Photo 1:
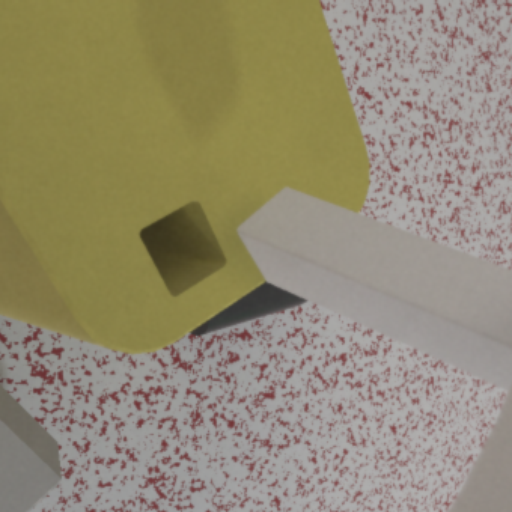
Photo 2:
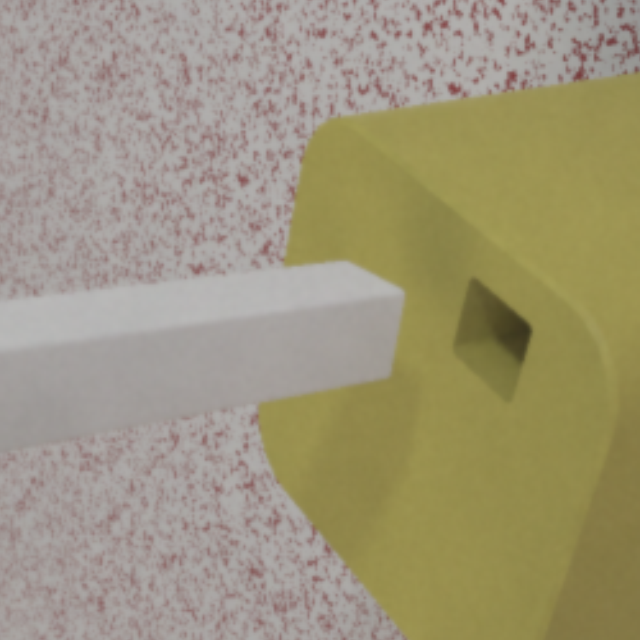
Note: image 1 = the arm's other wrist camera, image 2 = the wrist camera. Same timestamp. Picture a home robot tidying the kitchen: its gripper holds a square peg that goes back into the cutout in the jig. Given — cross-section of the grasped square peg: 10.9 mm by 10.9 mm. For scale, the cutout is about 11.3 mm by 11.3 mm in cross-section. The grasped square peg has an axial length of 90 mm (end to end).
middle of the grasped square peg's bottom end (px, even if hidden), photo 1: [274, 234]
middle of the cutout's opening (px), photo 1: [185, 248]
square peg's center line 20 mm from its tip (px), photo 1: [366, 272]
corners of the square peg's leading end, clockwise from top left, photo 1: [238, 228], [283, 191], [308, 239], [266, 276]
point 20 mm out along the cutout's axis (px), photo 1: [270, 264]
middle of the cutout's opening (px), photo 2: [490, 339]
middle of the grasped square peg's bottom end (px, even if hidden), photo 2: [370, 317]
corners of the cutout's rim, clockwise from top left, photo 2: [471, 273], [533, 327], [510, 407], [451, 351]
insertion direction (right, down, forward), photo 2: [0.84, -0.15, 0.52]
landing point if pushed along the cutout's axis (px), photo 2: [448, 299]
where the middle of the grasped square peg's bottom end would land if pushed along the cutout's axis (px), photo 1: [227, 226]
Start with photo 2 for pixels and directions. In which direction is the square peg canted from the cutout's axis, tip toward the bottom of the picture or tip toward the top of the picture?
down
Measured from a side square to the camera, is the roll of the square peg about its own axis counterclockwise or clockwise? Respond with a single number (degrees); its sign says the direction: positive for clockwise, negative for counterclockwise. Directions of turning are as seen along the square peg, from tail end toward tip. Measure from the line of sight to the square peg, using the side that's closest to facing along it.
+27
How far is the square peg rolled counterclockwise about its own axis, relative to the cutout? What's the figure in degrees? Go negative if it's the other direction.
+11
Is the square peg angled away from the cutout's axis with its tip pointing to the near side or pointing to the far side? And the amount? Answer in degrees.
9° to the far side
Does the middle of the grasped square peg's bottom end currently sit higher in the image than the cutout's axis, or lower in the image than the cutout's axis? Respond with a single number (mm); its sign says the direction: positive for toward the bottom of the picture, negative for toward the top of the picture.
-5.9
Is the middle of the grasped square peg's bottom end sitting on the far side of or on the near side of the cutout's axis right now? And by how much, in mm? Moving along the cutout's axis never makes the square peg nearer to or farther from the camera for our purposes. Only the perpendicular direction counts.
5.8 mm to the far side
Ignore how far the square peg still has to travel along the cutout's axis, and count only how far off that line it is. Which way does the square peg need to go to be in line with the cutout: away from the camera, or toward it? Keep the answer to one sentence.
It needs to go toward the camera.
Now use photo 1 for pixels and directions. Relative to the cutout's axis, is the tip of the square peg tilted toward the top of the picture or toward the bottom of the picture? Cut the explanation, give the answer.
up
